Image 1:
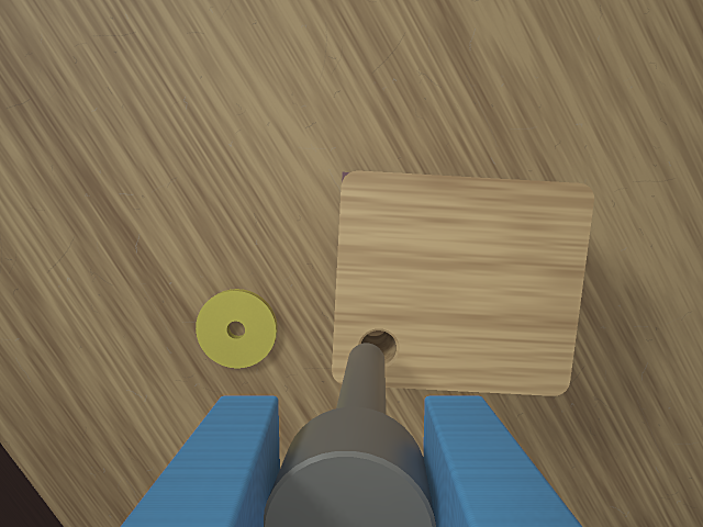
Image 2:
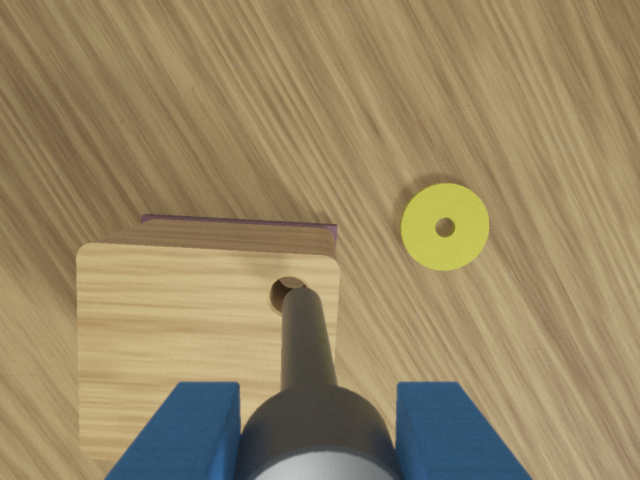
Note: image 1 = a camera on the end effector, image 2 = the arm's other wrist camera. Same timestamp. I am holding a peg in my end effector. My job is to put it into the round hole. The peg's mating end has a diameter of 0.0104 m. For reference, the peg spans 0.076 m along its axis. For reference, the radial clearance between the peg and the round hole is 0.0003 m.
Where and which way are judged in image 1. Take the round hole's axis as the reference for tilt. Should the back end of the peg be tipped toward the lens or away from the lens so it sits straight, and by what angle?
Away from the lens, 4.2°
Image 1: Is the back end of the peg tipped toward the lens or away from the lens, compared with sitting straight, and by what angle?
Toward the lens, 4.2°
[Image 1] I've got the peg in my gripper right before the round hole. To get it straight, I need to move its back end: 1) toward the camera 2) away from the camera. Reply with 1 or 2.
2
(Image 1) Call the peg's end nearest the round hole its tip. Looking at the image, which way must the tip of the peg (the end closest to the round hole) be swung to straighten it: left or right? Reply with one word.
left
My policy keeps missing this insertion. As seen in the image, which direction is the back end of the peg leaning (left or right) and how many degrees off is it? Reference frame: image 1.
Left, 3.0 degrees
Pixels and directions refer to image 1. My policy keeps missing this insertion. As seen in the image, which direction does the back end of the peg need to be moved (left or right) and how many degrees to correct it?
Right, 3.0 degrees
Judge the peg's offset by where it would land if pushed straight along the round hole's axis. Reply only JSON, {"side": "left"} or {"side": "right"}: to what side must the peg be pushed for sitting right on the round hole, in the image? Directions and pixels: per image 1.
{"side": "right"}
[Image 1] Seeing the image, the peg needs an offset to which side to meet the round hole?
The right
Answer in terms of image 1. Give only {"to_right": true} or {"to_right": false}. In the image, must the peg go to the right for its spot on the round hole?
{"to_right": true}
